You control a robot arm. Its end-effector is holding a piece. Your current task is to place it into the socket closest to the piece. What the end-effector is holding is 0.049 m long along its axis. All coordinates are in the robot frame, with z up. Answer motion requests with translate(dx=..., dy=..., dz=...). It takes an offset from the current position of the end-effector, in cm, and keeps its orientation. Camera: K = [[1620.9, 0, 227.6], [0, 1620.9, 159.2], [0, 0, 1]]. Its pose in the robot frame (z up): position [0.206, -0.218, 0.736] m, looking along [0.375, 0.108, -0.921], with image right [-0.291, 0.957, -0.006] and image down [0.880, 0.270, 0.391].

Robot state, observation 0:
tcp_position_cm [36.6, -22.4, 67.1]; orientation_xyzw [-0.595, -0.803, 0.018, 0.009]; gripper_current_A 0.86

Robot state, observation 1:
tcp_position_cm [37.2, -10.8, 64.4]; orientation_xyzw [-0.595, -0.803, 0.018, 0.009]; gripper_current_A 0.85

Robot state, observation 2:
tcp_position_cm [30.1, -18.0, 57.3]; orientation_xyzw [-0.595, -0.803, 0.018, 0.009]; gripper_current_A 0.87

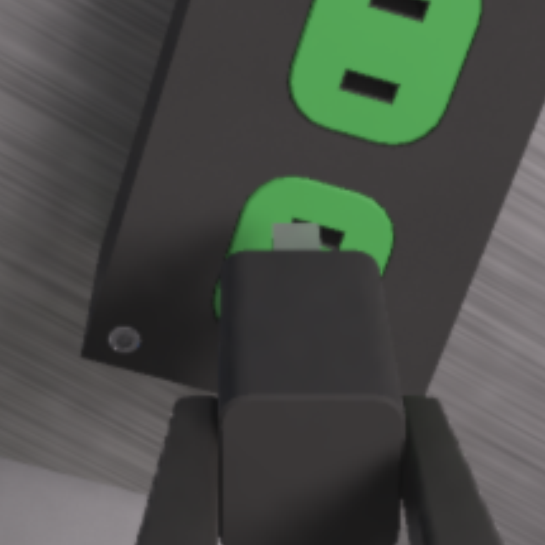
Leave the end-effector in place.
translate(dx=0.0, dy=0.0, dz=0.0)

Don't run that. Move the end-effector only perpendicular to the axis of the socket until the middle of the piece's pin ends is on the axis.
translate(dx=0.6, dy=0.3, dz=0.0)
